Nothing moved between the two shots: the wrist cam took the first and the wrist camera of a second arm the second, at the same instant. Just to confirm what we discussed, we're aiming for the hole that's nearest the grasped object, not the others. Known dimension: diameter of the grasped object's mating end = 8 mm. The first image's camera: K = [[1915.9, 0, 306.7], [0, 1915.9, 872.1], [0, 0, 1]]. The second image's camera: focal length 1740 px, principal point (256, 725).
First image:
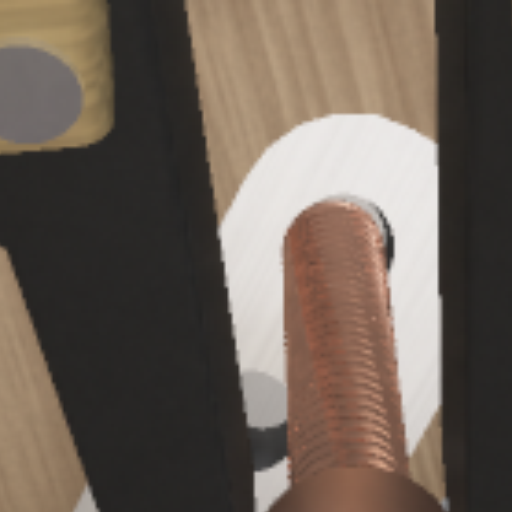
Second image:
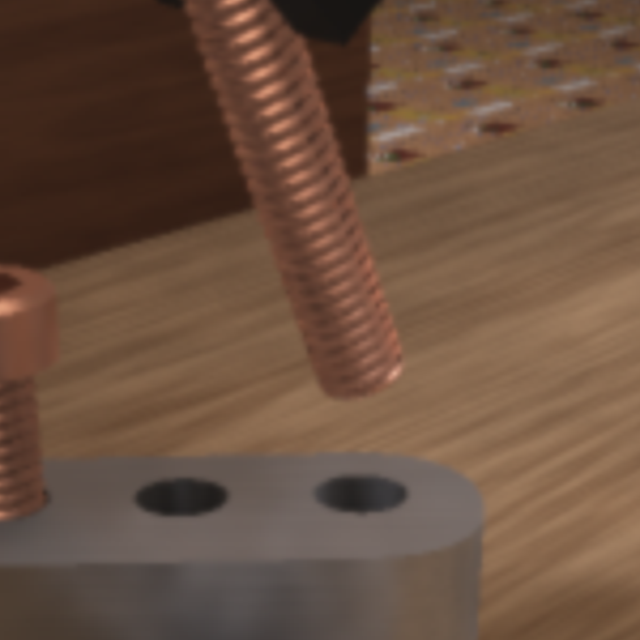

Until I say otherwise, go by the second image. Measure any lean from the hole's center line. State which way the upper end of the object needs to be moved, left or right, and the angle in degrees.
Right, 17 degrees

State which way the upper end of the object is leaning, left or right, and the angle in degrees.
Left, 17 degrees

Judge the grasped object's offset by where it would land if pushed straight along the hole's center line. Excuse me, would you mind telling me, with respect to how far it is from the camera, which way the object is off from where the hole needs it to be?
Too far from the camera

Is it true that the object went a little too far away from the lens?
Yes

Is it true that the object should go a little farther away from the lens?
No

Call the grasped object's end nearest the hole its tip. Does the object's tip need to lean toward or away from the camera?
It needs to lean toward the camera.
